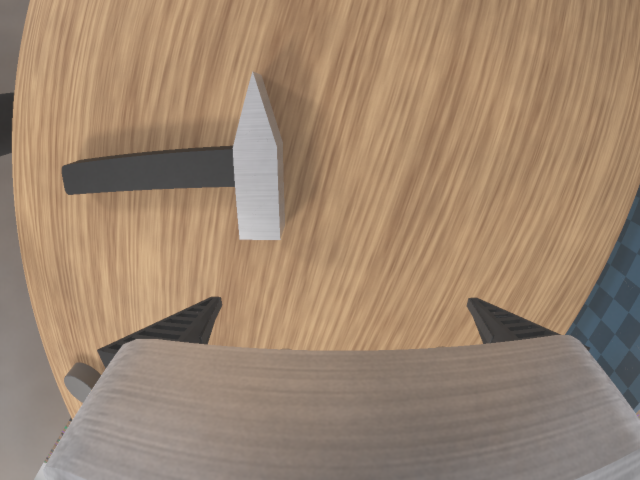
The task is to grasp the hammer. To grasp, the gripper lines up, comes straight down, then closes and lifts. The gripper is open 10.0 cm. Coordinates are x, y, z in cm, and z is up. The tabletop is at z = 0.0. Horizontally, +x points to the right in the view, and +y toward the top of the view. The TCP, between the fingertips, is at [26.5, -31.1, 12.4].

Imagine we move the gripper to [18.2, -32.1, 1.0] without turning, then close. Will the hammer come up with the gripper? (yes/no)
no

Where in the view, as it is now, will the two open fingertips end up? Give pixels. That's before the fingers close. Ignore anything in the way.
[164, 224] and [291, 224]

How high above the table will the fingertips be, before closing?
1.0 cm
